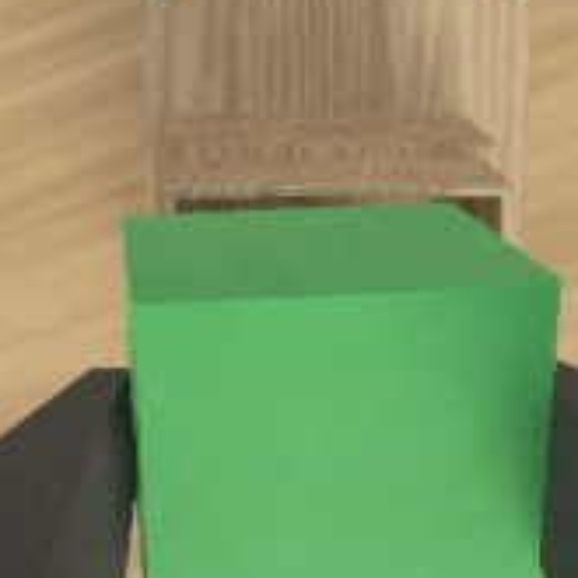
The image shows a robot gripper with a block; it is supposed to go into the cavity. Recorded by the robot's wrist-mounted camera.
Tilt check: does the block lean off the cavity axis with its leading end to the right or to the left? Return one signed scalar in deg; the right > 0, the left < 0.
-7.9
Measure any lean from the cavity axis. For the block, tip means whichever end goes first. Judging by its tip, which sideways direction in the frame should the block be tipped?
Right
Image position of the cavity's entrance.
[338, 354]
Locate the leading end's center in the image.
[291, 366]
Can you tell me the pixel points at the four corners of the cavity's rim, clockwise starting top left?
[174, 197], [503, 196], [486, 495], [182, 498]
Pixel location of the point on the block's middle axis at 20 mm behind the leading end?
[317, 423]
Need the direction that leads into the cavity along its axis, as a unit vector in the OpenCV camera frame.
[0.02, -0.26, 0.96]
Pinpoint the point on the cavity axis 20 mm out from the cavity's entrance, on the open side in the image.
[347, 409]
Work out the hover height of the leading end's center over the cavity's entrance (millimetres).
4.2
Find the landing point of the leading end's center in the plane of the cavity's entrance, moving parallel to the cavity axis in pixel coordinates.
[290, 356]
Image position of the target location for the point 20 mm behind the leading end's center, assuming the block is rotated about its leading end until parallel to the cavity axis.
[294, 425]
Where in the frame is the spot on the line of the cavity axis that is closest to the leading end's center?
[340, 364]
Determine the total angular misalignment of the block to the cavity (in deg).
7.9
